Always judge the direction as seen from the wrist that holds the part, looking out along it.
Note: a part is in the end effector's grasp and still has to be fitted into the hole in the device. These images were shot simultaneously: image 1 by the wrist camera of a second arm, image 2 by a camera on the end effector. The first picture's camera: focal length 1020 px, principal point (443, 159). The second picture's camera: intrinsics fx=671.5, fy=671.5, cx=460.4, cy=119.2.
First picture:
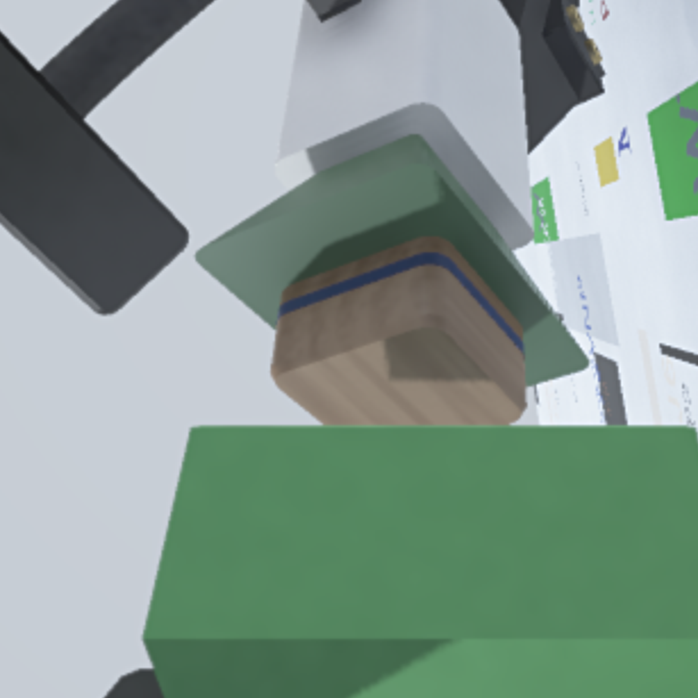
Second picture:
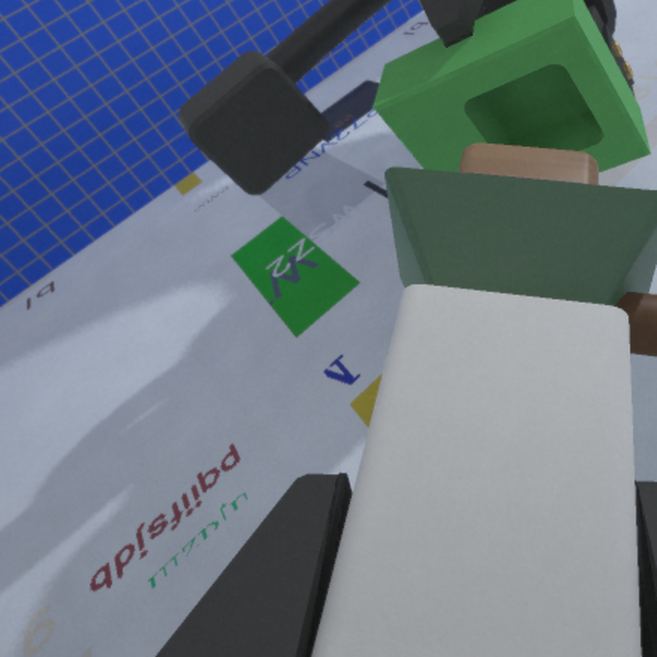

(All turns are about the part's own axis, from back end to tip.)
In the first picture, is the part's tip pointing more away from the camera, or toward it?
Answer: Toward
